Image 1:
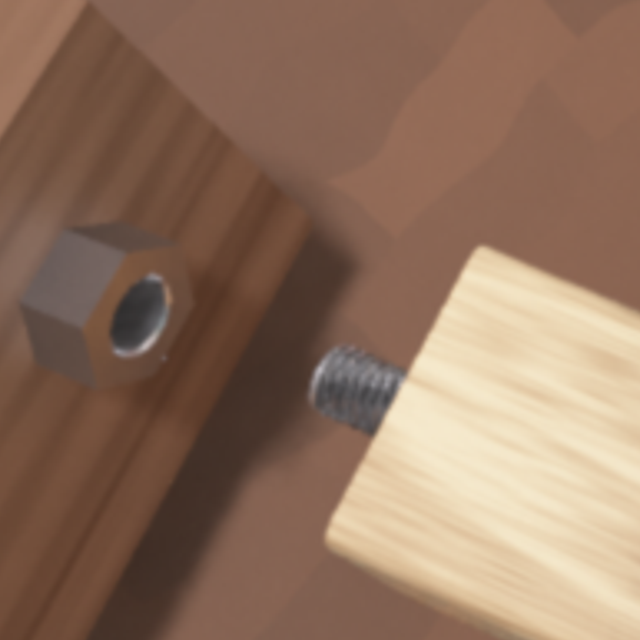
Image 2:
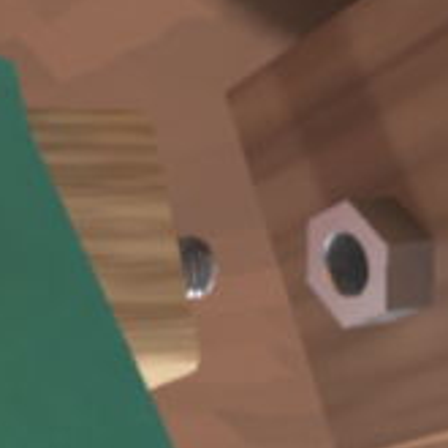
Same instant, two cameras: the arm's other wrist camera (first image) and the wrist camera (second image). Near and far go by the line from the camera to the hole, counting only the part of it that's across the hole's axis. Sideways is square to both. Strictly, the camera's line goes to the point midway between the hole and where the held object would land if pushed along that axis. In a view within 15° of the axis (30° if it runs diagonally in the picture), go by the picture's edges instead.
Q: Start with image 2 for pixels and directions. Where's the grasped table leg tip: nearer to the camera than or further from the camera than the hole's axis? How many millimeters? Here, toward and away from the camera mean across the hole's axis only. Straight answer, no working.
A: Further, 2.3 mm

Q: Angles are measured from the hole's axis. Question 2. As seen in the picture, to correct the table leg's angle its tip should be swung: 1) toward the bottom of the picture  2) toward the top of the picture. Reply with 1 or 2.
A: 2

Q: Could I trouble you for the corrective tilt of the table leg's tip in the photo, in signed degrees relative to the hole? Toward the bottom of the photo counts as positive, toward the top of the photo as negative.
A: -5°
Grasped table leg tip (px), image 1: (330, 377)
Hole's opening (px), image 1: (140, 316)
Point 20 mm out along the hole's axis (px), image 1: (287, 375)
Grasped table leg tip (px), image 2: (199, 266)
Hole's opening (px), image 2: (345, 264)
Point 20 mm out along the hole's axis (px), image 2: (231, 278)
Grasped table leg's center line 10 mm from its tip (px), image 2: (137, 266)
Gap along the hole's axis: 23.3 mm
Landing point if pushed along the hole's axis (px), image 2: (331, 250)
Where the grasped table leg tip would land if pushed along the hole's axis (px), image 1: (160, 309)
